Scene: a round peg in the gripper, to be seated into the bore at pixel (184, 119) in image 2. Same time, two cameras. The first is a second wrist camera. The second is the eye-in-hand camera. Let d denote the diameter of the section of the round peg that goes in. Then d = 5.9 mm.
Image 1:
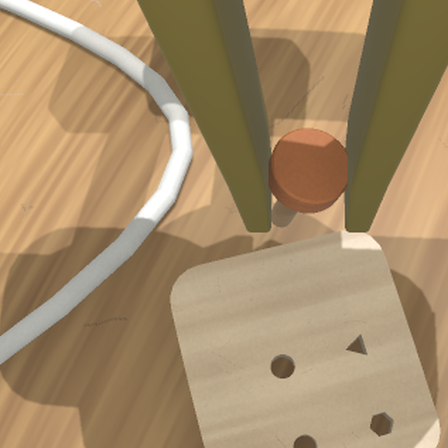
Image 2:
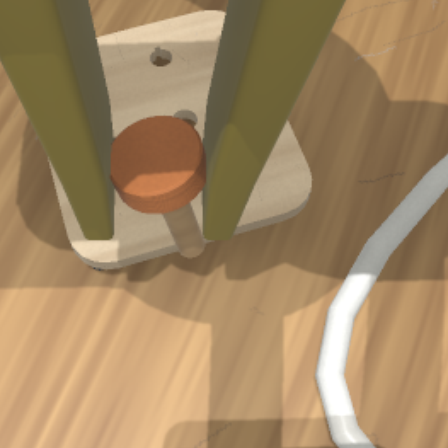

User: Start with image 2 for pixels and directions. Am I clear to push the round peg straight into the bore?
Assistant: Not yet. Swing the round peg's back end 9.6° right and 4.6° towards the camera, pivoting on its bottom. Shift the round peg 38 mm away from the camera. Then guide it straight in.
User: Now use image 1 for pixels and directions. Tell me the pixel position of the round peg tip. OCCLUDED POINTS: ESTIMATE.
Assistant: [280, 217]
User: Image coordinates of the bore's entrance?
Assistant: [282, 366]
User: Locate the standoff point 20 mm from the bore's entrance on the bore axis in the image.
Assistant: [285, 350]
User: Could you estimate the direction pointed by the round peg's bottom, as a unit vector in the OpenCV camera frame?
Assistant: [-0.24, 0.27, 0.93]
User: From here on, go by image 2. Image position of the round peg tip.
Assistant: [192, 246]
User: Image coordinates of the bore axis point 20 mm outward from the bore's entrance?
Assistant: [181, 68]
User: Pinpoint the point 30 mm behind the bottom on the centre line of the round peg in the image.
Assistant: [158, 166]
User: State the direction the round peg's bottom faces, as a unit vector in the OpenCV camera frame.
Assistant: [0.24, 0.46, 0.86]
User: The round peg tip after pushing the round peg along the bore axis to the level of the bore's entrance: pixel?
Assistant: [192, 260]
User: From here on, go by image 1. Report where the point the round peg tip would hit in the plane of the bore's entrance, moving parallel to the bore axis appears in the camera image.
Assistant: [279, 227]
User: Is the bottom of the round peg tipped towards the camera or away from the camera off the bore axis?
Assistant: Away
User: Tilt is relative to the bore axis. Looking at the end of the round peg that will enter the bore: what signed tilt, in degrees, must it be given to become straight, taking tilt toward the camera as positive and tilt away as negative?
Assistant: 3.5°
